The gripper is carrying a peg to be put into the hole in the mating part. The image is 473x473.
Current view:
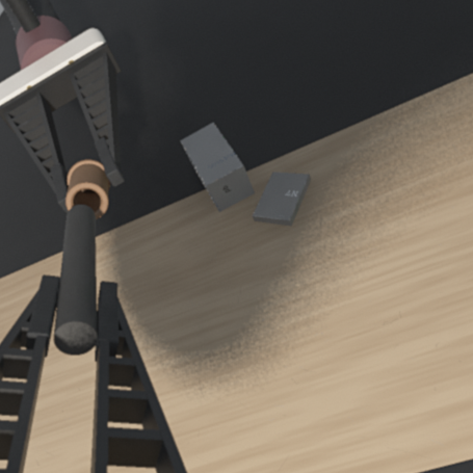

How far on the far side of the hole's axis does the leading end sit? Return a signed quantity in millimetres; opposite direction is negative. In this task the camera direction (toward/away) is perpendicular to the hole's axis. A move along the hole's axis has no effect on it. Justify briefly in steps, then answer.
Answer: Leading end at [81, 217], hole at [87, 202]
Gap along the axis ≈ 8.5 mm
Pushed straight in, it lands at [82, 210]
Its miss has a component of 8.2 px away from the camera
Scale that way ≈ 1.87 px/mm
Offset = 8.2 / 1.87 = 4.4 mm
Answer: +4.4
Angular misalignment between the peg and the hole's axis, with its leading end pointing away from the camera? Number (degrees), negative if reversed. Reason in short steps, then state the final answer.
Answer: Leading end at [81, 217]
50 mm back along its center line: [78, 275]
If it were straight, that would be at [74, 274]
The difference has a component of 0.2 px away from the camera
At about 2.23 px/mm, that's 0.2 / 2.23 = 0.1 mm
Its back end leans asin(0.1 / 50) = 0° that way
Answer: 0
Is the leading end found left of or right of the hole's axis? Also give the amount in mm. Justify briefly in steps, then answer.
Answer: Leading end at [81, 217], hole at [87, 202]
Gap along the axis ≈ 8.5 mm
Pushed straight in, it lands at [82, 210]
Its miss has a component of 4.1 px left
Scale that way ≈ 2.07 px/mm
Offset = 4.1 / 2.07 = 2.0 mm
Answer: left, 2.0 mm
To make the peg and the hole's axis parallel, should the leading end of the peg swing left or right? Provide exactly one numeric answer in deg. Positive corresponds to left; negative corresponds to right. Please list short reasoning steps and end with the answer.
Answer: Leading end at [81, 217]
50 mm back along its center line: [78, 275]
If it were straight, that would be at [74, 274]
The difference has a component of 4.2 px right
At about 2.67 px/mm, that's 4.2 / 2.67 = 1.6 mm
Its back end leans asin(1.6 / 50) = 2° that way, so its leading end points left
Answer: -2
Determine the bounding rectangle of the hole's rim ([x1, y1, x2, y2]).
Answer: [72, 189, 101, 215]
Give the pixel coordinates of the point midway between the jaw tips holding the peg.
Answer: [79, 288]
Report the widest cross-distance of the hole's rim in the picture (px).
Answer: 29 px
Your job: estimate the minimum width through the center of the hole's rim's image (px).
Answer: 26 px
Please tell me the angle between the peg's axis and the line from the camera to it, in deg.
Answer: 26°
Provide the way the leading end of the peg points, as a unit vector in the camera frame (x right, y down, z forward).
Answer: [-0.11, -0.47, 0.88]
